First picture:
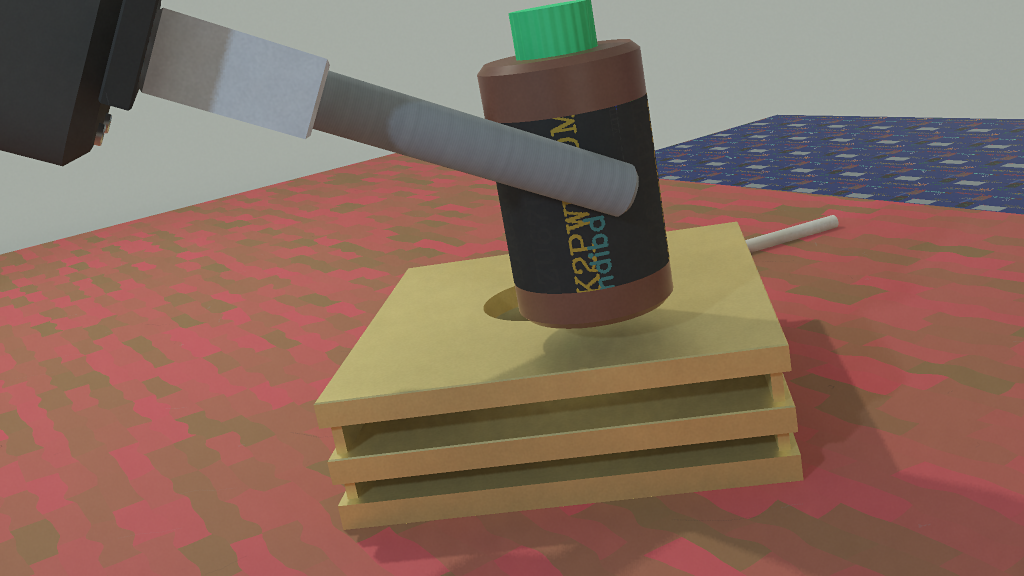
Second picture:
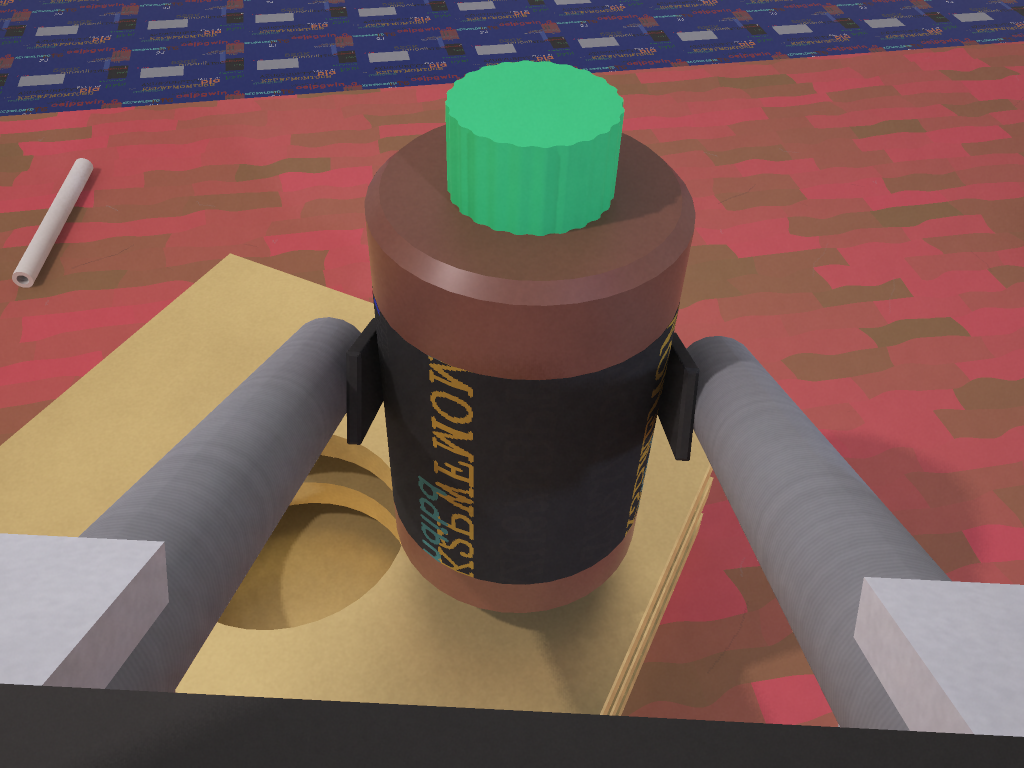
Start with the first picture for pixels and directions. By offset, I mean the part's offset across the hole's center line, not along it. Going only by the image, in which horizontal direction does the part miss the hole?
Rightward
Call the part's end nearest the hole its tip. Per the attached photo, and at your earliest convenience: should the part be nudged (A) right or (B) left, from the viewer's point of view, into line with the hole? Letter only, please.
B
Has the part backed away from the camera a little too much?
No
